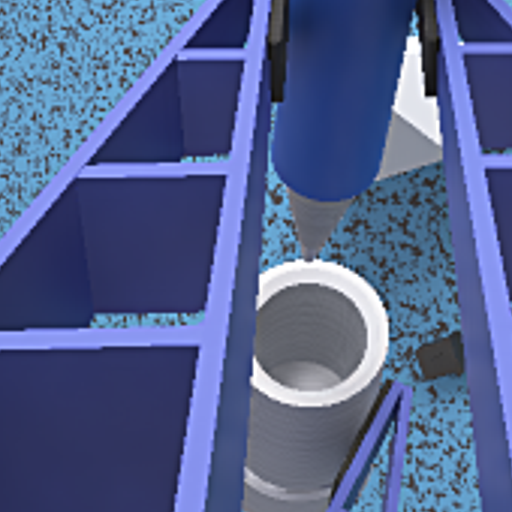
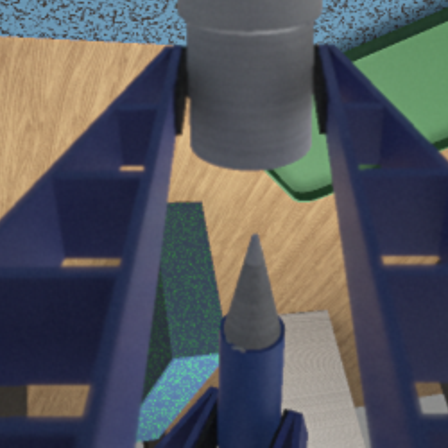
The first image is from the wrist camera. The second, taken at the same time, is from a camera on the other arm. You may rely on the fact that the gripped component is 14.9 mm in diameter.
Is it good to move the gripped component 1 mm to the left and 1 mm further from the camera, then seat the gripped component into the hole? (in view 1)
No. That move goes the wrong way. Swing the gripped component's back end 2° to the left, pivoting on its leading end. Move the gripped component 1 mm to the right and 1 mm further from the camera. Then guide it straight in.
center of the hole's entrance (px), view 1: (310, 329)
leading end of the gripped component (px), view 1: (308, 259)
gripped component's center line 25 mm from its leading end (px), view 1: (326, 152)
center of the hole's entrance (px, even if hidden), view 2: (250, 141)
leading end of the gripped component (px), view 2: (255, 235)
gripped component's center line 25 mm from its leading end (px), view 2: (252, 330)
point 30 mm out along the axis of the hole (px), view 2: (251, 264)
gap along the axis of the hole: 21 mm
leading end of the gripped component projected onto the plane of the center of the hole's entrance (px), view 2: (254, 145)
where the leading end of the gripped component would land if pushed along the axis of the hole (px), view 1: (300, 337)
